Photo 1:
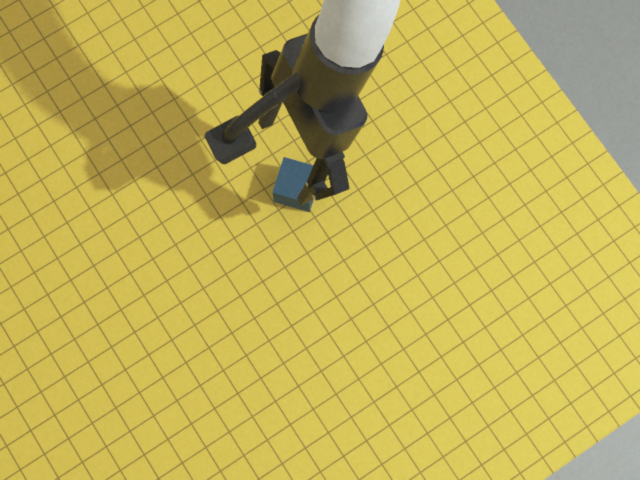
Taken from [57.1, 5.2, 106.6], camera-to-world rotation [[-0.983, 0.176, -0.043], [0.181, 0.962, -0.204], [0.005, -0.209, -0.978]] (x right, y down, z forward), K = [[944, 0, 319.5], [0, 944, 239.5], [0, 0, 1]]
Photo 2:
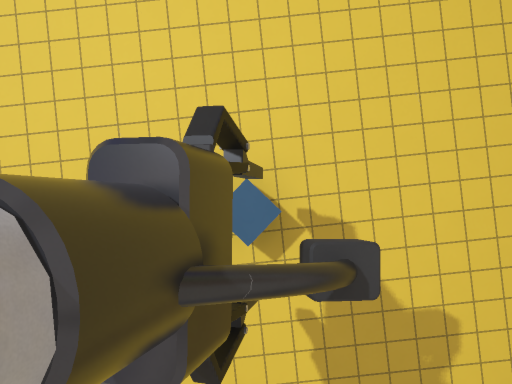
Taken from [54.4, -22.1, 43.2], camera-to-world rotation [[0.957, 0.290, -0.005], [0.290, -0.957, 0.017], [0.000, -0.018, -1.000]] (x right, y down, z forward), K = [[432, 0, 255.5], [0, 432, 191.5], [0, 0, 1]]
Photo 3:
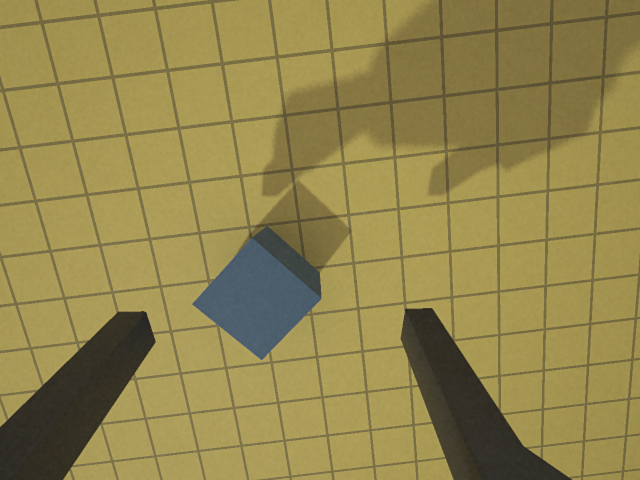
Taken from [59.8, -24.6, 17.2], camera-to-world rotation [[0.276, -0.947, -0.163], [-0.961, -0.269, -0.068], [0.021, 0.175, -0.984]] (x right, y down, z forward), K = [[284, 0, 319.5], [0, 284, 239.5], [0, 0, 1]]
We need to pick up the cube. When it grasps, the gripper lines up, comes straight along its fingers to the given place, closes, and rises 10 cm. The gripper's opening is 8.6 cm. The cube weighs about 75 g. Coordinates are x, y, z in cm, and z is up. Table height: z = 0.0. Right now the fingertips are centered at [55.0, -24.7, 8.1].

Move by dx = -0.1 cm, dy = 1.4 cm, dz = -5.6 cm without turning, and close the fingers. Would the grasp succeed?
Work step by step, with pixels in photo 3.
Open fingertips: [183, 272] and [344, 271]
Their height above the table: 2.5 cm
Way in: clear.
The fingers overlap it by 2.1 cm from their tips.
Width at the pads: 6.0 cm
Once gripped, the pads press on it head-on.
Weight: about 75 g
Center of mass: [264, 286]
The pads can hold that.
Answer: Yes.
